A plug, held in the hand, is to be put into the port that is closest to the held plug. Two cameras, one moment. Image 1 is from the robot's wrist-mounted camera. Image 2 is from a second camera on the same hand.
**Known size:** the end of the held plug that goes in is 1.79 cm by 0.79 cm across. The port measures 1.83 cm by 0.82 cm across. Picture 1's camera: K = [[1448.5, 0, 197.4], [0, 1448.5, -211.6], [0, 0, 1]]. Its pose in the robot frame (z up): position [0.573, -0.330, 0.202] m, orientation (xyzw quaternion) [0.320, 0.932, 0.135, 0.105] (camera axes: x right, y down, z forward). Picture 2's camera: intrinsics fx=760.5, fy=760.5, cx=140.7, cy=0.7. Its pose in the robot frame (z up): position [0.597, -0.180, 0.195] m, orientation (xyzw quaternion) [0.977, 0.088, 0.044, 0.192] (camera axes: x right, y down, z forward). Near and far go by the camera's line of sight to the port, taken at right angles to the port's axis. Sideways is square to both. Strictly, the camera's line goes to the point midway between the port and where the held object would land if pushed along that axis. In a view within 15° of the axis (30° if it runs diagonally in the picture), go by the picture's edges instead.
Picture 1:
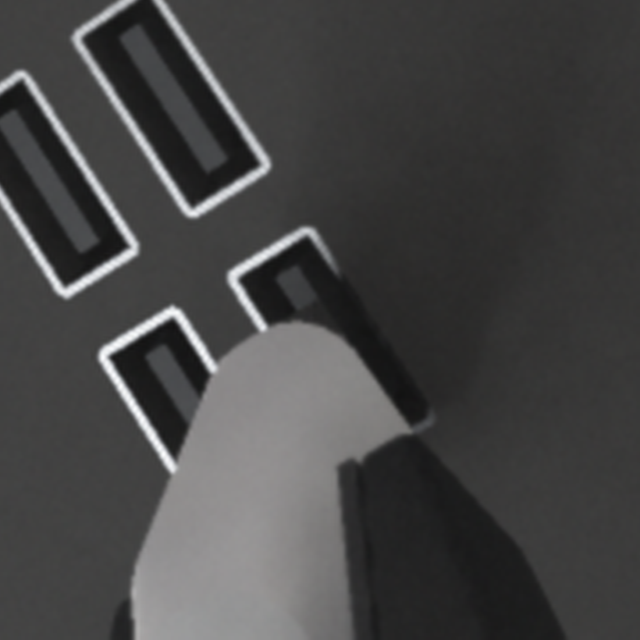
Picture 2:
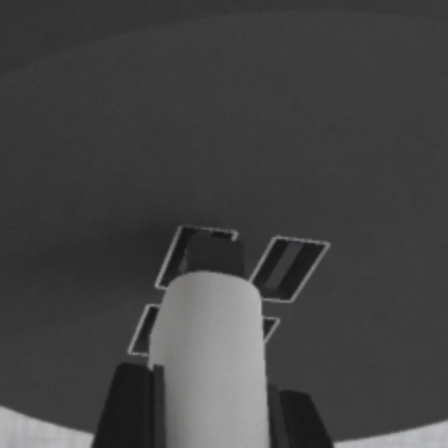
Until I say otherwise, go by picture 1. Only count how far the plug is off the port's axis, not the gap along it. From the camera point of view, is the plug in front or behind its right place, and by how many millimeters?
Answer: Behind, 2.3 mm
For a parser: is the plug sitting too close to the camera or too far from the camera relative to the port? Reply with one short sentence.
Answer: It is too far from the camera.
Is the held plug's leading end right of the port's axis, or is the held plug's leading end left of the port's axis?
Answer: right
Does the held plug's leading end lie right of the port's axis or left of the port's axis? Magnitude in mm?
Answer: 3.2 mm right
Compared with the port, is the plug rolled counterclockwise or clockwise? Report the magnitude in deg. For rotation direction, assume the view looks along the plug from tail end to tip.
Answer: 1° counterclockwise
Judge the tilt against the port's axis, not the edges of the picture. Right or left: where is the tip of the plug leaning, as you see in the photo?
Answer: left
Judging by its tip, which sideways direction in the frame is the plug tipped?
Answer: Left
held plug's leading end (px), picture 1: (343, 409)
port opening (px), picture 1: (330, 346)
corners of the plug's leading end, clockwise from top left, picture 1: (243, 344), (318, 297), (446, 475), (369, 521)
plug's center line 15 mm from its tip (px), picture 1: (323, 510)
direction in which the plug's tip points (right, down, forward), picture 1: [0.20, -0.08, 0.98]
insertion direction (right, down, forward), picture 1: [0.30, -0.06, 0.95]
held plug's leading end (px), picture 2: (203, 271)
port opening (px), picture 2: (194, 260)
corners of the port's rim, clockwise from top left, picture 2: (182, 226), (234, 232), (205, 291), (158, 286)
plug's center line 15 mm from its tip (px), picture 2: (203, 364)
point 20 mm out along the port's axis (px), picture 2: (200, 387)
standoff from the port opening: 4.1 mm
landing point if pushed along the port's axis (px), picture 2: (202, 247)
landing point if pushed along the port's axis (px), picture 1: (353, 387)
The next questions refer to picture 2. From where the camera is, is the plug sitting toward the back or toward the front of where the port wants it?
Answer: front
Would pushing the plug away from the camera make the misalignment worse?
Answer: No
